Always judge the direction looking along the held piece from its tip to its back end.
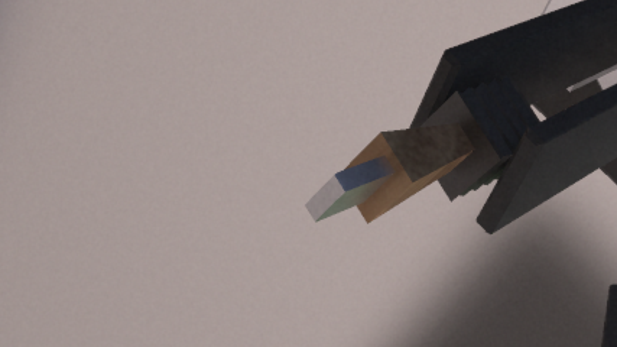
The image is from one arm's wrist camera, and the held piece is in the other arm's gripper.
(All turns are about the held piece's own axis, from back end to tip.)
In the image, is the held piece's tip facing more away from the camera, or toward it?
toward

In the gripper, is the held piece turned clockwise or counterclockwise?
clockwise
